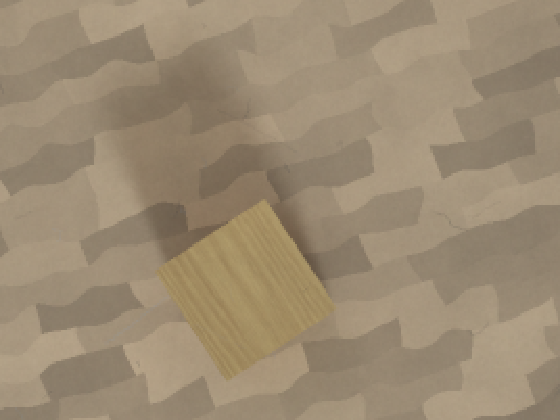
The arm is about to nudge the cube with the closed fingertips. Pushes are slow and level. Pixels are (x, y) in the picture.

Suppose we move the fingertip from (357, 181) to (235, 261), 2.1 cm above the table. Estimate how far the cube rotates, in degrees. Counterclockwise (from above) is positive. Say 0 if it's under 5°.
32
